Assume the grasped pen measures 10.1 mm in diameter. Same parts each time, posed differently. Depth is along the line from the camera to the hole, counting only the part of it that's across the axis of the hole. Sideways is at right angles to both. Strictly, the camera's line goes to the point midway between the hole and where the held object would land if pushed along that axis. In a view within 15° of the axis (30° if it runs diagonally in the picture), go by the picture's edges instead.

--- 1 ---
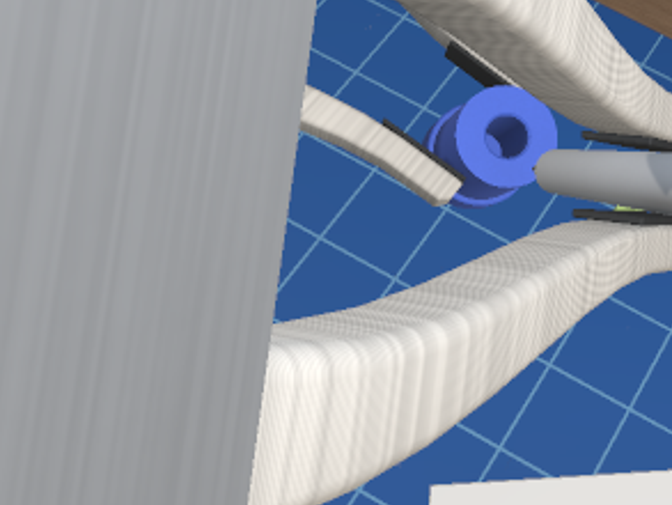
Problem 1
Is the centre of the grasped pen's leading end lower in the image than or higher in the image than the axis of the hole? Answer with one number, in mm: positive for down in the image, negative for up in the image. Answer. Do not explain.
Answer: +10.1
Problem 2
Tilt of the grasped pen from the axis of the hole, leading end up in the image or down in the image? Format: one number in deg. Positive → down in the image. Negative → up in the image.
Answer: -7
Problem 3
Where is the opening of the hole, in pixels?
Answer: (507, 136)

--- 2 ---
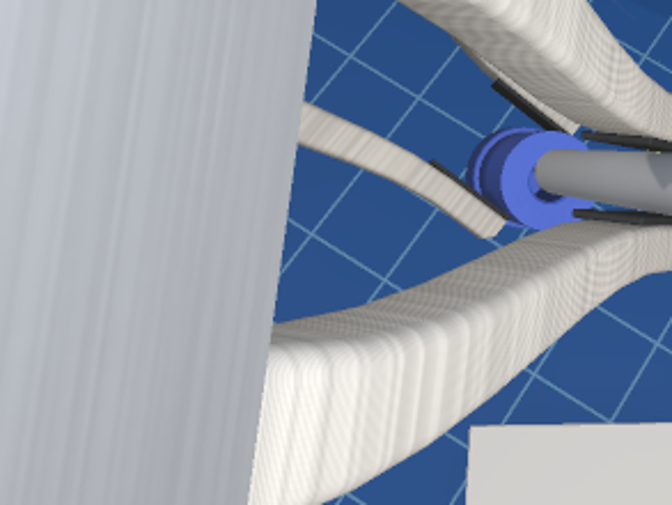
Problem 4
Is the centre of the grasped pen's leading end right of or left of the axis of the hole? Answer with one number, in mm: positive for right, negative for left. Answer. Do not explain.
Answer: -5.9
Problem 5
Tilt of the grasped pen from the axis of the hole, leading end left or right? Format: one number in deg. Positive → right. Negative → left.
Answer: 0
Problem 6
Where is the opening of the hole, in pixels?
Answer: (550, 181)

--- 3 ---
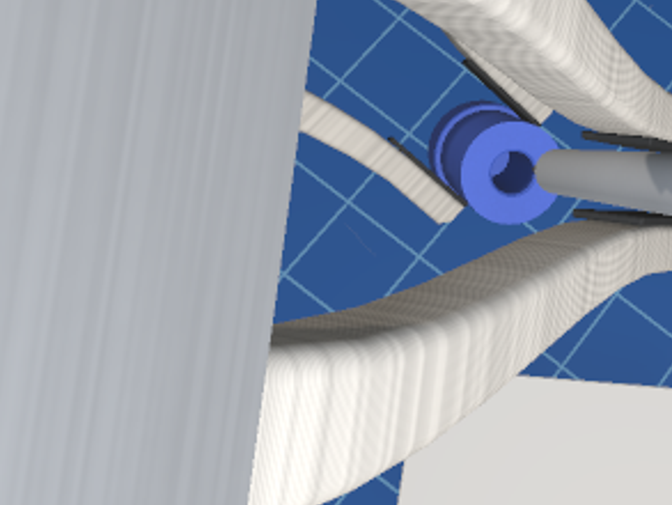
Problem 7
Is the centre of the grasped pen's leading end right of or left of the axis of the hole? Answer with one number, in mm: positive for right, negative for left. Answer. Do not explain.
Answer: +4.9
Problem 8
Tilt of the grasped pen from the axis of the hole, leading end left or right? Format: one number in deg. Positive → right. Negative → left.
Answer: 0
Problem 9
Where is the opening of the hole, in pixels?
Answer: (513, 173)

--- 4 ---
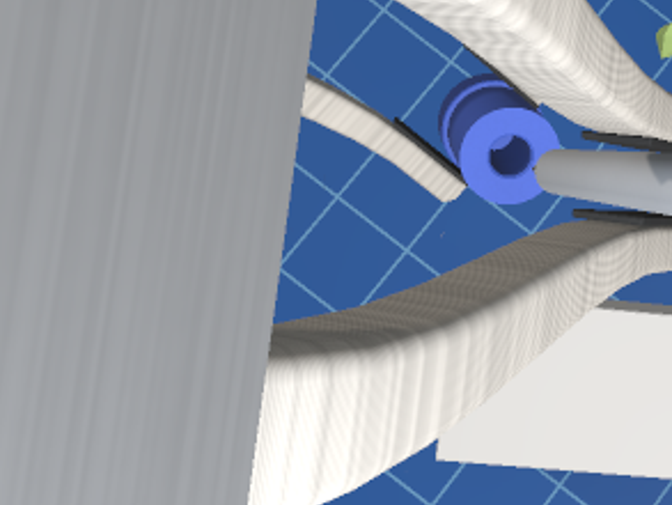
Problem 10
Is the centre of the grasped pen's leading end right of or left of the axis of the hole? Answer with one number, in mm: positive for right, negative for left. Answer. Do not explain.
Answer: +3.9
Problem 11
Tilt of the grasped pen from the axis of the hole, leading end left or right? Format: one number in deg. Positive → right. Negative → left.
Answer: -5
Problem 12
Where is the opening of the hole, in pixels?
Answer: (510, 156)

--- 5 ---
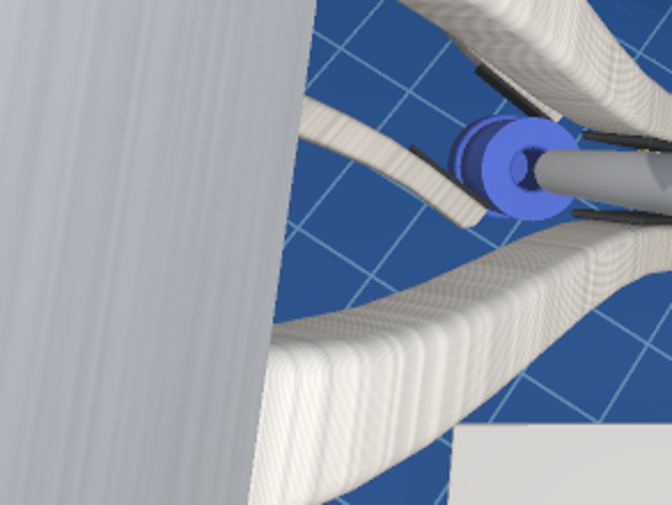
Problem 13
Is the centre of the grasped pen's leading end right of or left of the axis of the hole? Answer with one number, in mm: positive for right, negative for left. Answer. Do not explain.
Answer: 0.0
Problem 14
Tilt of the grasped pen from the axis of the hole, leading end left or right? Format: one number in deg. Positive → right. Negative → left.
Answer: 0
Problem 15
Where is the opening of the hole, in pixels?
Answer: (533, 169)

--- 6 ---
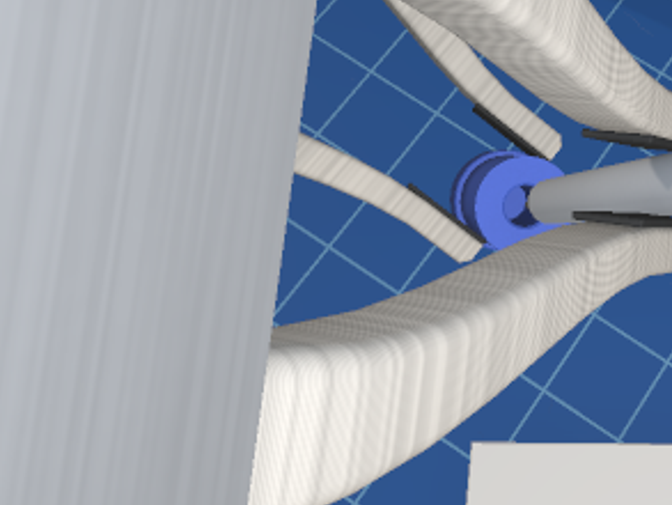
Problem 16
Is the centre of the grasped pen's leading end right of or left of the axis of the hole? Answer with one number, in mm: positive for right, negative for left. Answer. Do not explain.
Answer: -2.0
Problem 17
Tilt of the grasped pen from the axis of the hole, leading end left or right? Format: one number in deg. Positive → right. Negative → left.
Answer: -4
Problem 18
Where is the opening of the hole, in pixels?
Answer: (525, 206)

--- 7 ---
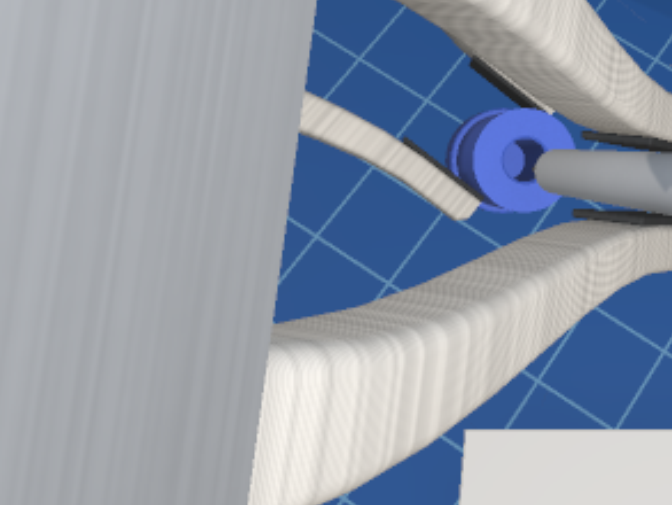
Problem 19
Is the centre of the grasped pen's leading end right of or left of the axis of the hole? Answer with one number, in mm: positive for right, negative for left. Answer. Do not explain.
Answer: +2.0
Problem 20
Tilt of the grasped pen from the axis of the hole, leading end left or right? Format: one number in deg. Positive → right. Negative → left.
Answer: -2
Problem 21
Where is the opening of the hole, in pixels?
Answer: (525, 160)

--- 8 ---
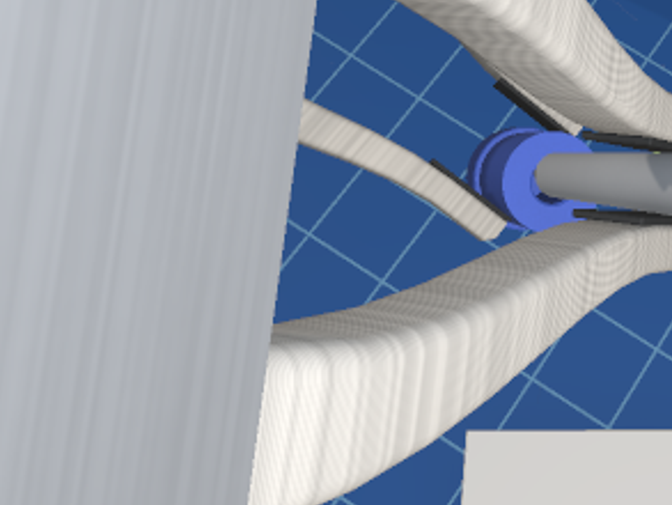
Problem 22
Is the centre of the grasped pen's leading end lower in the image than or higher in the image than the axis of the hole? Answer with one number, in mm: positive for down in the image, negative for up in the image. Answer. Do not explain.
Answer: -1.7
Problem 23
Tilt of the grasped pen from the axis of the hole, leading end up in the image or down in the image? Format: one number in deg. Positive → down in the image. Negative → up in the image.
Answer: +1
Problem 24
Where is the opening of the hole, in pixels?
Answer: (553, 182)
